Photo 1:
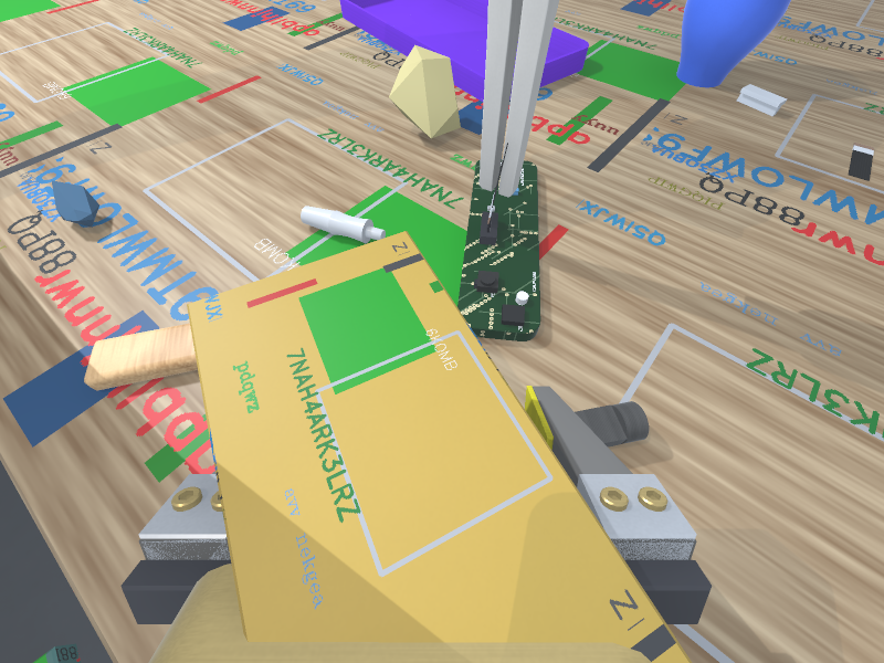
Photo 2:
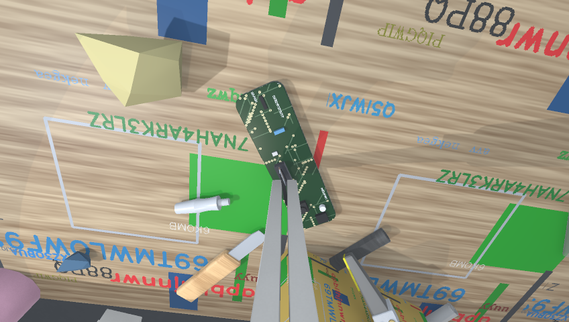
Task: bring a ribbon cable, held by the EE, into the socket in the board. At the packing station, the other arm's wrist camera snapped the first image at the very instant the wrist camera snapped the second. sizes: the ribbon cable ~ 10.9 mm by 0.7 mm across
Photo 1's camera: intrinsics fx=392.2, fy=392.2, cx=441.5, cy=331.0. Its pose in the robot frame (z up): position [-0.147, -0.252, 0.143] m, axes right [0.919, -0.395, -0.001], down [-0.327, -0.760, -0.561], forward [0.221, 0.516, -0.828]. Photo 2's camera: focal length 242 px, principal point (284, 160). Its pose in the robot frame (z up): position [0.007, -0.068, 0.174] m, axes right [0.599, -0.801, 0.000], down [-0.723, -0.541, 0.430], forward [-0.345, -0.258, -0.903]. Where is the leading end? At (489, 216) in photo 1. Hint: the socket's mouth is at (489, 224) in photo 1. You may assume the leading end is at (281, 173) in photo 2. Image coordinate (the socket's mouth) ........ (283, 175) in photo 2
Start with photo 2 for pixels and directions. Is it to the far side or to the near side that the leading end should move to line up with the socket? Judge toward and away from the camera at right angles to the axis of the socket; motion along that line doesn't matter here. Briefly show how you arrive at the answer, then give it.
Photo 2: leading end at (281, 173), socket at (283, 175)
Photo 1: leading end at (489, 216), socket at (489, 224)
Let g be the gap along the axis, d the offset away from photo 2's camera, and s the offset to the right in photo 2
s ≈ -1.7 mm
In photo 2 it looks -1.9 mm out along the axis: 0.48 g + 0.88 d + 0.01 s = -1.9
In photo 1 it looks 3.8 mm out along the axis: 0.76 g - 0.6 d - 0.24 s = 3.8
Solving: g = 1.9 mm, d = -3.2 mm
Answer: far side

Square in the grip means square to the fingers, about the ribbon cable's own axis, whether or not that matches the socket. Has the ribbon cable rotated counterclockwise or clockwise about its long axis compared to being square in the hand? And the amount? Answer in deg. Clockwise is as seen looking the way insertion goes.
19° counterclockwise

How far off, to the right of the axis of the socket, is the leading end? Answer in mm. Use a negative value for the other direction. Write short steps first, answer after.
Leading end at (281, 173), socket at (283, 175)
Gap along the axis ≈ 1.9 mm
Pushed straight in, it lands at (281, 171)
Its miss has a component of 2.3 px left
Scale that way ≈ 1.32 px/mm
Offset = 2.3 / 1.32 = 1.7 mm
Answer: -1.7

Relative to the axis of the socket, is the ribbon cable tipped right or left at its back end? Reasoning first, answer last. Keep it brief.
Leading end at (281, 173)
30 mm back along its center line: (285, 195)
If it were straight, that would be at (280, 195)
The difference has a component of 4.6 px right
At about 1.57 px/mm, that's 4.6 / 1.57 = 2.9 mm
Its back end leans asin(2.9 / 30) = 6° that way, so its leading end points left
Answer: right
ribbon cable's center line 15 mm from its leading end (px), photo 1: (495, 191)
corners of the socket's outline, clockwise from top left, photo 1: (488, 216), (491, 216), (490, 232), (487, 232)
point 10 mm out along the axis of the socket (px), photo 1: (491, 207)
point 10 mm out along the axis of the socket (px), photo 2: (283, 182)
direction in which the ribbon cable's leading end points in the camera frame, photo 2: [-0.10, -0.43, 0.90]
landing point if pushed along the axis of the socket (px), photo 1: (489, 219)
